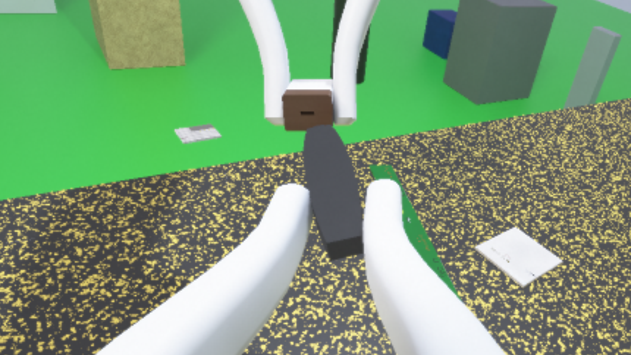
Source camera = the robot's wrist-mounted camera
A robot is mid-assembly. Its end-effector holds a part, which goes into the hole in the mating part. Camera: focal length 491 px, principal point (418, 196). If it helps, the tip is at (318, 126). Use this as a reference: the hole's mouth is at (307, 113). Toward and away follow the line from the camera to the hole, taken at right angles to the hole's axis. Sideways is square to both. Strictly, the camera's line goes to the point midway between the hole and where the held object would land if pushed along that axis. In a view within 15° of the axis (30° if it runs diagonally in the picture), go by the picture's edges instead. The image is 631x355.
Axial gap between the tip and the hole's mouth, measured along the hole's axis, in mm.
2.4 mm

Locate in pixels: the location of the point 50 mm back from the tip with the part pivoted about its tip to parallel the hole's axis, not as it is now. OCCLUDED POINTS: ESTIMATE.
(300, 189)

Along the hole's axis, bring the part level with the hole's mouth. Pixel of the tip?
(319, 124)

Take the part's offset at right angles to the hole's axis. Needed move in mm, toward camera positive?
2.1 mm

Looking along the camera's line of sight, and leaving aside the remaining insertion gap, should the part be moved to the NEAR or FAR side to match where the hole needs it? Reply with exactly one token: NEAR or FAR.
NEAR

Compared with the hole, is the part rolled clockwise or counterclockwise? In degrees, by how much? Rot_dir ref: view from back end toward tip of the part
Hard to tell from this view: somewhere between 3° clockwise and 26° counterclockwise. A closer look or another angle would help.

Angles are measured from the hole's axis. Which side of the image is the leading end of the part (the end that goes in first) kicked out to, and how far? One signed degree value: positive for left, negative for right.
9°

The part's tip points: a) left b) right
a

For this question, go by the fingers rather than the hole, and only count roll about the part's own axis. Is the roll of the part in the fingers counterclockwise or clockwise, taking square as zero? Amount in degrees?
Hard to tell from this view: somewhere between 1° clockwise and 28° counterclockwise. I'd look again from closer, or from another side.
